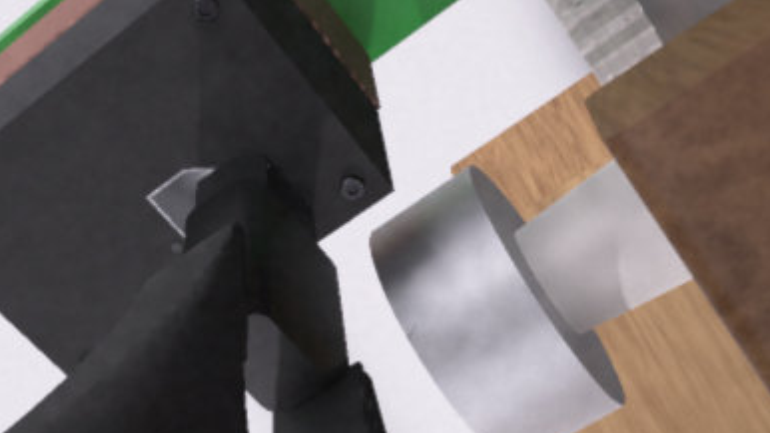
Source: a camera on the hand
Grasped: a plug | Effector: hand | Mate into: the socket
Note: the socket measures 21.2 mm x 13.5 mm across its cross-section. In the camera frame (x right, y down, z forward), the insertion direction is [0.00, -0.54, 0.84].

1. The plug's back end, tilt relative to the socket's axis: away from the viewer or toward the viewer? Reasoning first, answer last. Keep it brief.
Leading end at (260, 202)
30 mm back along its center line: (264, 295)
If it were straight, that would be at (259, 286)
The difference has a component of 8.6 px away from the viewer
At about 5.38 px/mm, that's 8.6 / 5.38 = 1.6 mm
Its back end leans asin(1.6 / 30) = 3° that way, so its leading end points toward the viewer
So: away
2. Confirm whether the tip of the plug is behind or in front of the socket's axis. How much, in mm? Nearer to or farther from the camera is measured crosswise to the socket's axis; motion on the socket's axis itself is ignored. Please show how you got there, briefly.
Leading end at (260, 202), socket at (216, 218)
Gap along the axis ≈ 0.8 mm
Pushed straight in, it lands at (260, 200)
Its miss has a component of 20.3 px toward the viewer
Scale that way ≈ 4.91 px/mm
Offset = 20.3 / 4.91 = 4.1 mm
So: in front, 4.1 mm
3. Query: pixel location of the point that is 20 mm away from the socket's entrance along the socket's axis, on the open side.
(211, 272)
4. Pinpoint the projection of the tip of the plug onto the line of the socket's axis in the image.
(216, 220)
